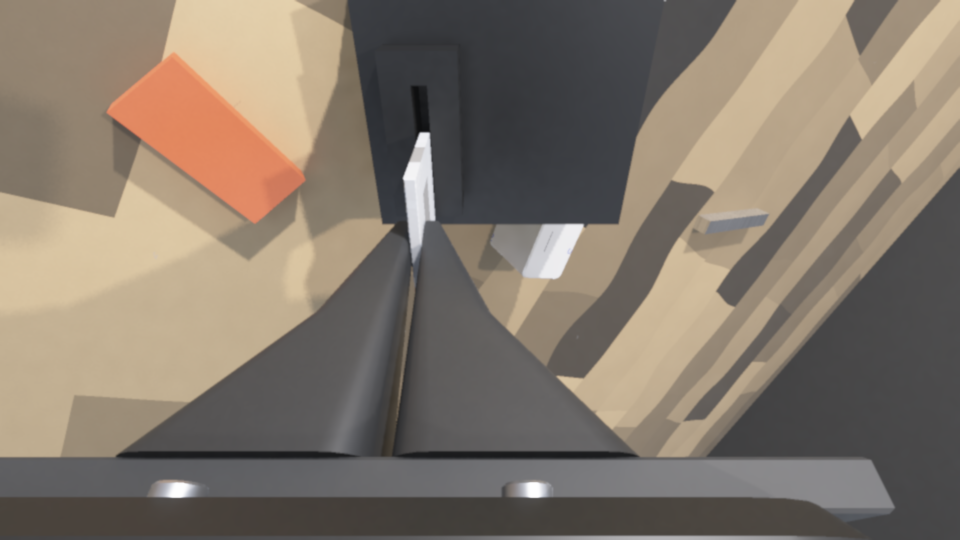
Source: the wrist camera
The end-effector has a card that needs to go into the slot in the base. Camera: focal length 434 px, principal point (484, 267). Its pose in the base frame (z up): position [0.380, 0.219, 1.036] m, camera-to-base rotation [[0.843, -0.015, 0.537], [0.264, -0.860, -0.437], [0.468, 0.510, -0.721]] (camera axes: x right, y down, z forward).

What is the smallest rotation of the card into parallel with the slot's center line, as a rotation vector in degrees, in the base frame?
[4, -1, 2]
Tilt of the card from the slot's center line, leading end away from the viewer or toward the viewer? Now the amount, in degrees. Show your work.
Leading end at (428, 182)
30 mm back along its center line: (416, 237)
If it were straight, that would be at (411, 248)
The difference has a component of 11.6 px toward the viewer
At about 4.43 px/mm, that's 11.6 / 4.43 = 2.6 mm
Its tail end leans asin(2.6 / 30) = 5° that way, so its leading end points away from the viewer
Final answer: away, 5 deg
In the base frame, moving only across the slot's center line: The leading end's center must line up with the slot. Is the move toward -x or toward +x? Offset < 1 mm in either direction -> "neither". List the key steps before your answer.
Move to the right ≈ -3.7 mm, along [0.89, -0.07, 0.44]
Move away from the viewer ≈ -8.8 mm, along [0.00, -0.99, -0.16]
x: -3.7 × 0.89 + -8.8 × 0.0 = -3.3 mm
Final answer: -x
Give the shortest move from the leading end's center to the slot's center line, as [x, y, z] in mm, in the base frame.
[-3.3, 8.9, -0.3]
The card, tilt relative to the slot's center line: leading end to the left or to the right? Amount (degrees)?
0 deg
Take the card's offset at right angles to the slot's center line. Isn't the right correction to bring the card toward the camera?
Yes
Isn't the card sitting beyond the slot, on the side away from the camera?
Yes
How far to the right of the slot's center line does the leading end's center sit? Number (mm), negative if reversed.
3.7
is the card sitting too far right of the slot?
yes
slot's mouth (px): (423, 142)
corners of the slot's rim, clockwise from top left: (410, 85), (427, 85), (434, 192), (420, 192)
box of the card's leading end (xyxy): [420, 132, 435, 226]
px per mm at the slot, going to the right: 4.3
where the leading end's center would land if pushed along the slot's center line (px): (428, 180)
